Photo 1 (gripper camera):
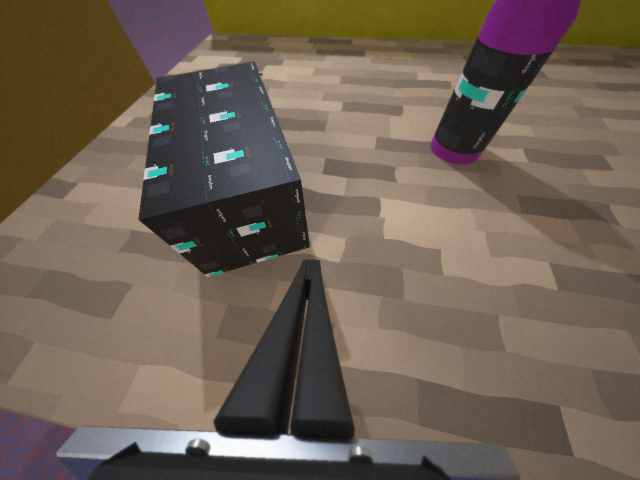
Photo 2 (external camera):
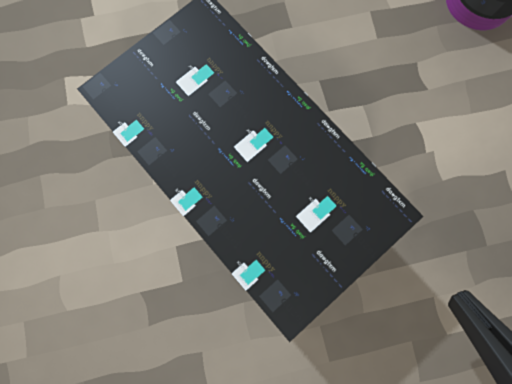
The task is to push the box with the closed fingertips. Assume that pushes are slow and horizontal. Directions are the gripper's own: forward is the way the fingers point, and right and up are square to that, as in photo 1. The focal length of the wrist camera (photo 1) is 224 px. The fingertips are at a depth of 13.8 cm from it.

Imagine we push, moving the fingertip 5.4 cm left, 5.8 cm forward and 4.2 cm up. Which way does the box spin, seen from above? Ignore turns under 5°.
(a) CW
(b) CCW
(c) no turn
c

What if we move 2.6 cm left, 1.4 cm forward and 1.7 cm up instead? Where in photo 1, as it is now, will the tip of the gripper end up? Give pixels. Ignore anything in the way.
(272, 234)

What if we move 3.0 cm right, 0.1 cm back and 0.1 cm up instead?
(362, 269)

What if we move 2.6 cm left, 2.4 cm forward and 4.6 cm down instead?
(282, 302)

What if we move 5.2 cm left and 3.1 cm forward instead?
(245, 246)

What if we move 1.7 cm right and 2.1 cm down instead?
(338, 297)

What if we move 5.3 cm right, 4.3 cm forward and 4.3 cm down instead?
(377, 288)

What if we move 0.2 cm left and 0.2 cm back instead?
(307, 270)
